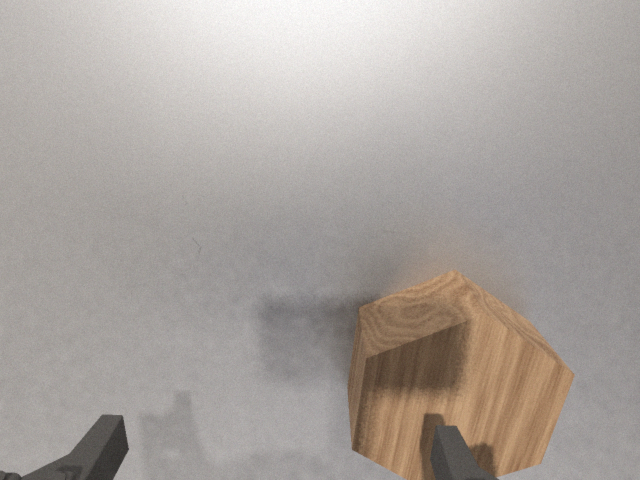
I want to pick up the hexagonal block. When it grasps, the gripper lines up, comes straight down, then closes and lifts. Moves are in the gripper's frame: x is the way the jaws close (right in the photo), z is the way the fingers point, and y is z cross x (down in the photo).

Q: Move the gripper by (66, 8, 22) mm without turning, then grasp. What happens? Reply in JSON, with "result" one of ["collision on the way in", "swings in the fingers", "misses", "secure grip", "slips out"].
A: {"result": "secure grip"}

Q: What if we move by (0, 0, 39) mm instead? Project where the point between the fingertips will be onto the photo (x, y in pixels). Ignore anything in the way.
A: (289, 359)

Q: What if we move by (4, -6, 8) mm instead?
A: (293, 402)

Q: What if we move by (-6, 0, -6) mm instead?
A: (256, 452)

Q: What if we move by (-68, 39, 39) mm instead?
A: (131, 428)
